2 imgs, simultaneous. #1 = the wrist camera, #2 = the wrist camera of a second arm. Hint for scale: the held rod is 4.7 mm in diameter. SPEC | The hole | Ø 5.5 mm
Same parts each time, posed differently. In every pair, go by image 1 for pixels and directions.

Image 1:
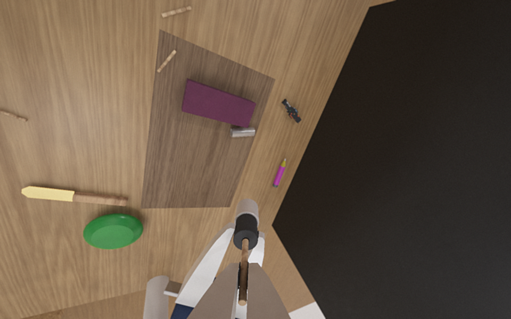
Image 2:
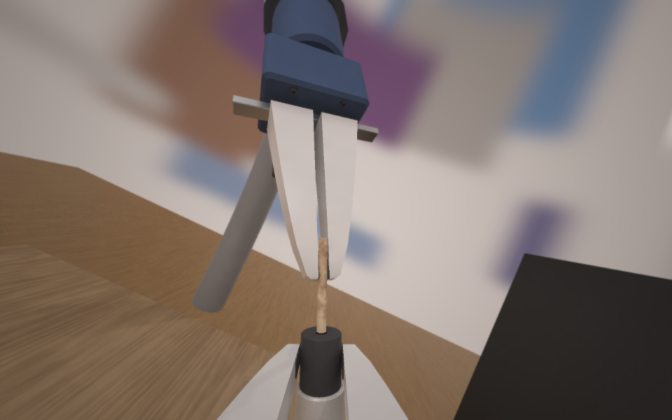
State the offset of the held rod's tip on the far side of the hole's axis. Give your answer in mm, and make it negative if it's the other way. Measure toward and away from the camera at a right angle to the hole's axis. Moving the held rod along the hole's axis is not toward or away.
0
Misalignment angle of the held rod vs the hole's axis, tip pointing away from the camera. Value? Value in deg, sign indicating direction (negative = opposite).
0
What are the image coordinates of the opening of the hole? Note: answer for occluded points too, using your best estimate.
(245, 240)
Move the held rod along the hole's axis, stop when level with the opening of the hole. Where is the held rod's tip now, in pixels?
(245, 240)
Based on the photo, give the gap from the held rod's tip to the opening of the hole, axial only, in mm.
0

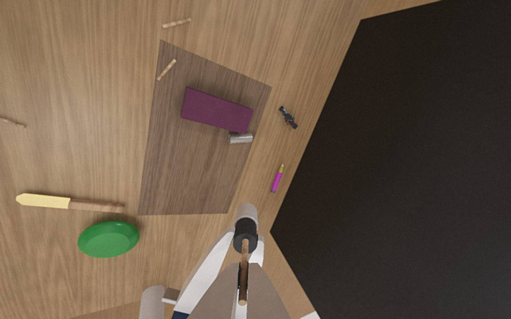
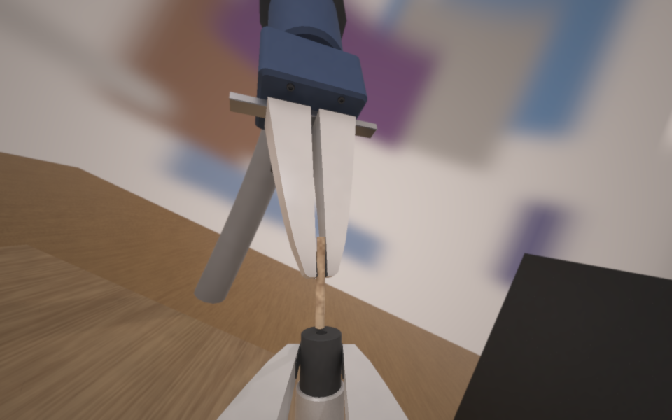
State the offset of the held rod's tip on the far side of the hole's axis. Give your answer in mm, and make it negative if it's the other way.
-4
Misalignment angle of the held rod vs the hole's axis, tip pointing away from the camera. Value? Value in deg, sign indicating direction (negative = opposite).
-2
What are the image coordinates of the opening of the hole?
(245, 244)
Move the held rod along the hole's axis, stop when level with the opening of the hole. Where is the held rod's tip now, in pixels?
(245, 240)
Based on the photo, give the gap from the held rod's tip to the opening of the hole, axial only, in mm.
1

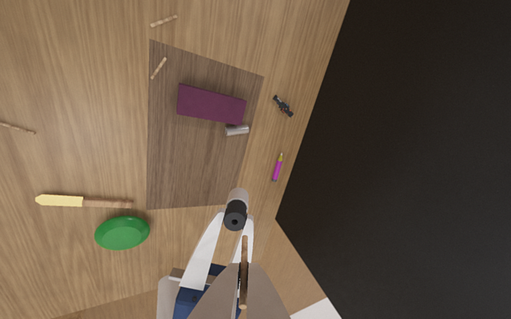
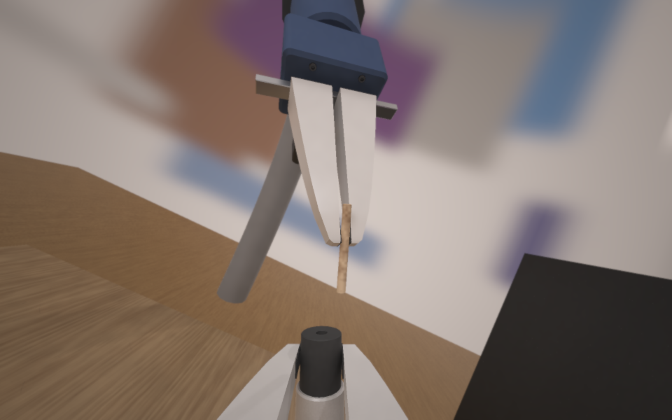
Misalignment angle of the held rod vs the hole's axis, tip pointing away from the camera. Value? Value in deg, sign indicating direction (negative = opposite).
-9
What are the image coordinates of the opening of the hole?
(234, 222)
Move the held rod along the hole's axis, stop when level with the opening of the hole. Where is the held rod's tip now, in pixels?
(245, 222)
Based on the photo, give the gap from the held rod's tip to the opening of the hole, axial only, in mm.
18
